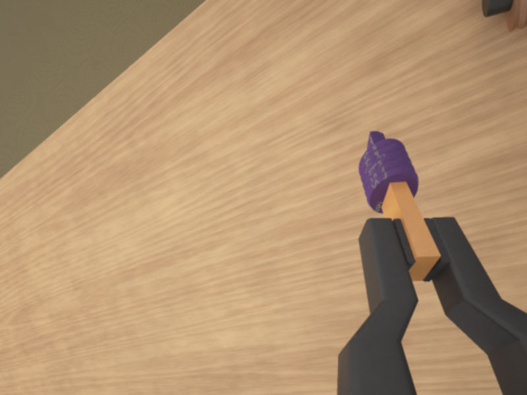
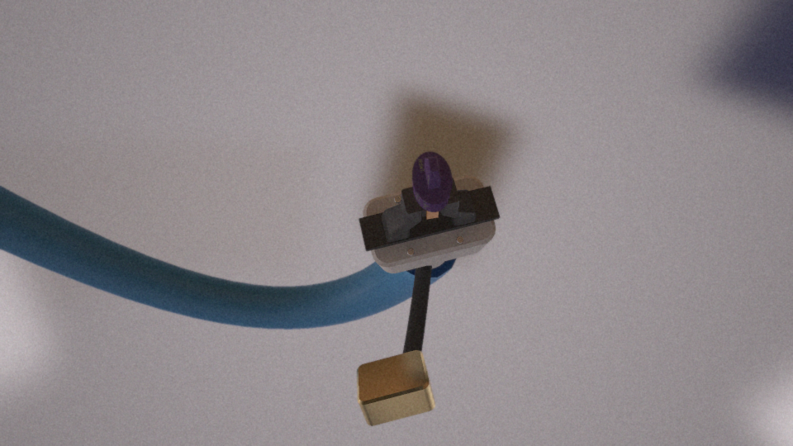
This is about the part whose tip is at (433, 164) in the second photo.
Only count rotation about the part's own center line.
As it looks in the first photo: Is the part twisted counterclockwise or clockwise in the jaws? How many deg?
Counterclockwise, 4.6°
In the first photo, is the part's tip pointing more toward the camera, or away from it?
Away
